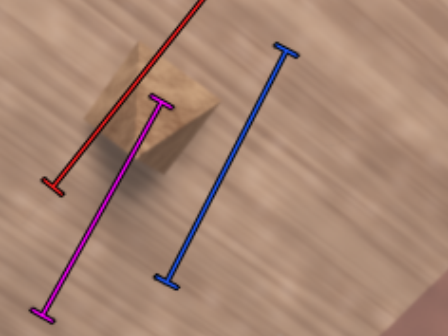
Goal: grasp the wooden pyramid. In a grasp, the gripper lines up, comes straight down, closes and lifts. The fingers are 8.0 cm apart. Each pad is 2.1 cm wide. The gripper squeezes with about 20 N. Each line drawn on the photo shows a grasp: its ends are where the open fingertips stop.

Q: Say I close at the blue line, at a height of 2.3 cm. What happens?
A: The fingers miss it, and close on air.
